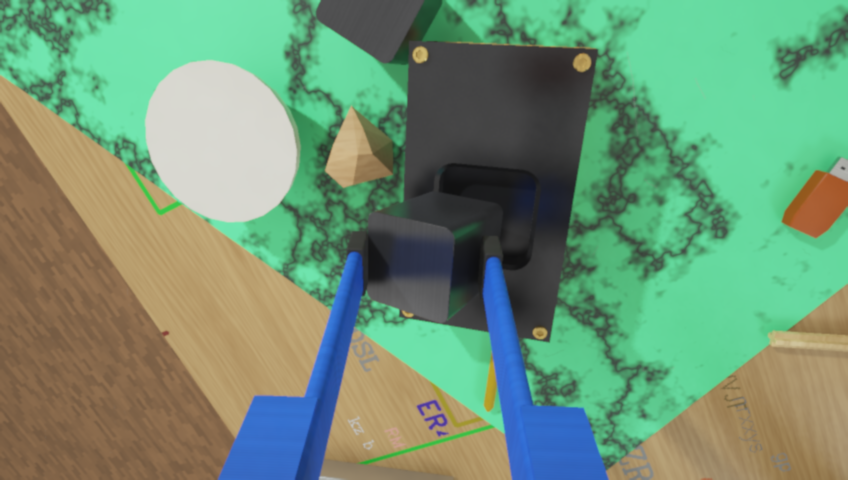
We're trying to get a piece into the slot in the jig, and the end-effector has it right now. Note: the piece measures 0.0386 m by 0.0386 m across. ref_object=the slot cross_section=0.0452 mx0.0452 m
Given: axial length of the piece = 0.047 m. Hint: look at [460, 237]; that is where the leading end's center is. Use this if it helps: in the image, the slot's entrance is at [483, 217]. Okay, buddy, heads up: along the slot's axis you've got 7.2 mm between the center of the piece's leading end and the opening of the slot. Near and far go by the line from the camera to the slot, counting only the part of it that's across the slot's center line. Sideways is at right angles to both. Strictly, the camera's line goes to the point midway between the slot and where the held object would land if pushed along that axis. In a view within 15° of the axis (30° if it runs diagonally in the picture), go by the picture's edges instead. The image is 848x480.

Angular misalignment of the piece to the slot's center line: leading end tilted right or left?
right
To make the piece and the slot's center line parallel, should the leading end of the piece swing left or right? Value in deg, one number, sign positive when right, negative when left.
-16
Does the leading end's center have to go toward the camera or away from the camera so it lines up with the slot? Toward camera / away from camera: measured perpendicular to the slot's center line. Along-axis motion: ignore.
toward
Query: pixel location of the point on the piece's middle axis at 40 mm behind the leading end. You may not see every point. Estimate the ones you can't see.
[415, 262]
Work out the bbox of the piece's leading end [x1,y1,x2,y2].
[423, 190, 504, 285]
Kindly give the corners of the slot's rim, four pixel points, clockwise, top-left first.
[439, 165], [538, 175], [525, 268], [433, 255]
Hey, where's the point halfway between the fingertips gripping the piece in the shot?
[424, 256]
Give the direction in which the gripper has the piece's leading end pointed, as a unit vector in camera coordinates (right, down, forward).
[0.51, -0.25, 0.82]
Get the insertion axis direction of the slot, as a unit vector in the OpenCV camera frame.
[0.24, -0.32, 0.92]
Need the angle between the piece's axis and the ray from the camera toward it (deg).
31°
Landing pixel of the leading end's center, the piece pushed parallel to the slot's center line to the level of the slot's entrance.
[463, 232]
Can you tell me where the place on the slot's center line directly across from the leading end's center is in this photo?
[481, 222]
